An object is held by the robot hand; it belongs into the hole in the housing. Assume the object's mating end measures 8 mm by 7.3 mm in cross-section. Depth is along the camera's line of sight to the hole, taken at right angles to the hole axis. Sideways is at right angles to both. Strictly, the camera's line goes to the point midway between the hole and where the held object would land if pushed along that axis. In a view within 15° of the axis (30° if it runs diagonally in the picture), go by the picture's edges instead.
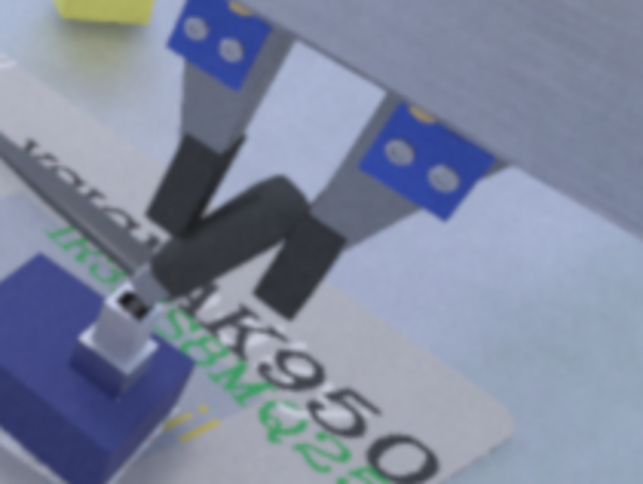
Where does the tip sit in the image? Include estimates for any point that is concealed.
[144, 286]

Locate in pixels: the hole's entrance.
[134, 304]

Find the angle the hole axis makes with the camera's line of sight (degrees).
51 degrees

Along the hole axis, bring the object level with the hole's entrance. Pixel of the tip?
[138, 300]

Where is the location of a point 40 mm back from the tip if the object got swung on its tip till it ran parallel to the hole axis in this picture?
[200, 155]

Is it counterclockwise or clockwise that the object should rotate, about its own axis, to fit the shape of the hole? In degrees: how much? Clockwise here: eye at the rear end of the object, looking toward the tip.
Can't tell exactly from this view: somewhere between 27 degrees clockwise and 7 degrees counterclockwise. A closer look or another angle would help.

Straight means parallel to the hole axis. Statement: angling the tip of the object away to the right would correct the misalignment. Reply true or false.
true

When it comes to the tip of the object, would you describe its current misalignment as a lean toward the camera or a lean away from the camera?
Away

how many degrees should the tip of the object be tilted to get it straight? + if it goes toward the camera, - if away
+14°

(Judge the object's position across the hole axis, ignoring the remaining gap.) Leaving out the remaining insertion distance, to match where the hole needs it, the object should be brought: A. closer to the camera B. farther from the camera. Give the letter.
A

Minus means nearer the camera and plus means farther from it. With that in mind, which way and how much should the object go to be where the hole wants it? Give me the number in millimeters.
-2.2 mm
